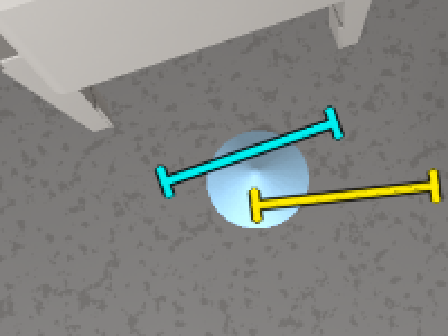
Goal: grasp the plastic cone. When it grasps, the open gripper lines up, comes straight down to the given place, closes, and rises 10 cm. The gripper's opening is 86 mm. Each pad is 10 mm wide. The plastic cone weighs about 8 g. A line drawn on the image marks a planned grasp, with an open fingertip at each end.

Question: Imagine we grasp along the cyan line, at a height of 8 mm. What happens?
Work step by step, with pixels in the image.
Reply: Open fingertips: [164, 182] and [333, 123]
Way in: clear.
The fingers overlap it by 2 mm from their tips.
They meet a corner or a slope.
That's too steep for friction to hold.
Answer: It slips out as the fingers close.
